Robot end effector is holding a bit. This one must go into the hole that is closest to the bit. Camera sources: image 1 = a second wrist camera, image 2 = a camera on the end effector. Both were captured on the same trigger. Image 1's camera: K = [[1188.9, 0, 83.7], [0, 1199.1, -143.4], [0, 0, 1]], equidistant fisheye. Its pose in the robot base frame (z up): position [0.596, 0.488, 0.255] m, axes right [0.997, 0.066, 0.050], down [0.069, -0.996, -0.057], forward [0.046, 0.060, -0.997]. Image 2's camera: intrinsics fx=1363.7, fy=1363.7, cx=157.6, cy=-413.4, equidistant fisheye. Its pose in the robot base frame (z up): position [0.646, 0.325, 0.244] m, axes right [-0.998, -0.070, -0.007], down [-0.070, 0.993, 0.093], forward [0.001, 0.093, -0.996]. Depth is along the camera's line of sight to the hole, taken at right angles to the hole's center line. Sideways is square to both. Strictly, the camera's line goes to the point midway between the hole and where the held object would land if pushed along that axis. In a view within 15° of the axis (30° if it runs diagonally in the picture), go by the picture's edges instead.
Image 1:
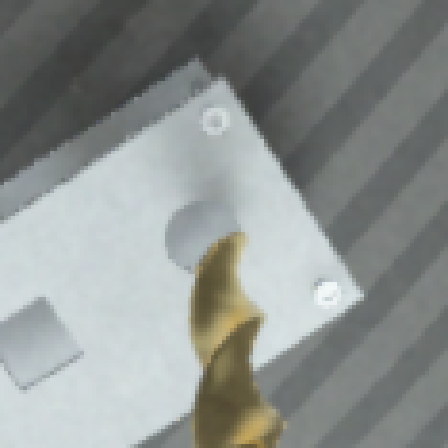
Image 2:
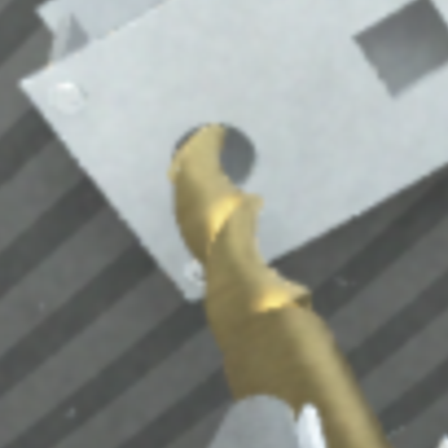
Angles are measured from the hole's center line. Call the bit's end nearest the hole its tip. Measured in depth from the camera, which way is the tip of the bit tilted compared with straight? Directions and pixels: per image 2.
Away from the camera

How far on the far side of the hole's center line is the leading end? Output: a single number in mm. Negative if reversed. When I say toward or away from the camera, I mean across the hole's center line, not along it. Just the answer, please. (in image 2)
-3.1

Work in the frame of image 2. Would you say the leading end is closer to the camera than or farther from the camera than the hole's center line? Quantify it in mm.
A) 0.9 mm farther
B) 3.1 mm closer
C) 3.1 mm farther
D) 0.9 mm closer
B

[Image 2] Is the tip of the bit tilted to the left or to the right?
The tip is tilted to the left.
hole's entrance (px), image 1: [202, 237]
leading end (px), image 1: [221, 256]
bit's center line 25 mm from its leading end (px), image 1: [228, 322]
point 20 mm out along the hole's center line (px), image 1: [220, 267]
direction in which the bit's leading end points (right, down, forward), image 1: [0.06, -0.11, 0.99]
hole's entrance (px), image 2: [214, 159]
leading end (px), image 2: [196, 154]
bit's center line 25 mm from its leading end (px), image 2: [220, 212]
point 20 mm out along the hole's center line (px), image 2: [218, 224]
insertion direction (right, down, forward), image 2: [0.01, -0.09, 1.00]
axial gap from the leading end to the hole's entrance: 3.3 mm
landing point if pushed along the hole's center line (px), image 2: [195, 144]
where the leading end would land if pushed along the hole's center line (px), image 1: [218, 251]

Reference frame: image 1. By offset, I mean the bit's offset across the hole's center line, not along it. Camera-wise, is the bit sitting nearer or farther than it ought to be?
farther

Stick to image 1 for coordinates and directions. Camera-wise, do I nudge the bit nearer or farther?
nearer

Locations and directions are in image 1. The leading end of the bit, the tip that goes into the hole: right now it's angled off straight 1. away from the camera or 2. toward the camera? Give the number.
2

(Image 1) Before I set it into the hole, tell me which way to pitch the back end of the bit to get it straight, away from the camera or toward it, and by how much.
Toward the camera by 5°
